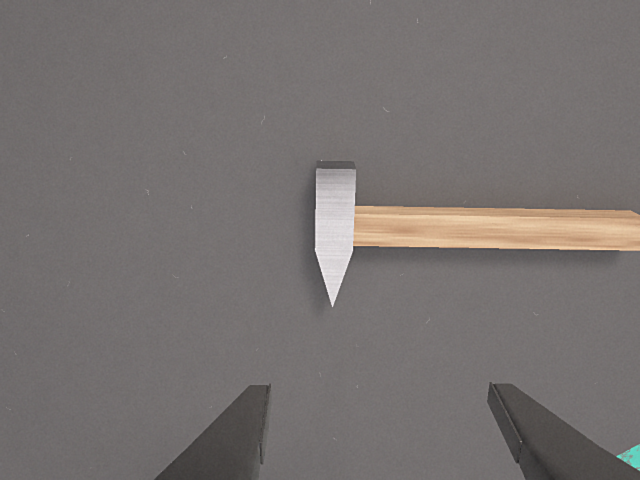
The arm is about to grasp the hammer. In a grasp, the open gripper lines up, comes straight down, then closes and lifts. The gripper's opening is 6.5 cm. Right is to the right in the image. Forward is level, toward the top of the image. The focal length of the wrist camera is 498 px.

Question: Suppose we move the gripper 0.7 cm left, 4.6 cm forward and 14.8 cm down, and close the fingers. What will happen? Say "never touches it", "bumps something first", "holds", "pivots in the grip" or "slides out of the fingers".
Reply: never touches it

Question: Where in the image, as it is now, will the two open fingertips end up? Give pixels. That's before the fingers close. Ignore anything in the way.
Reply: (282, 151) and (401, 150)
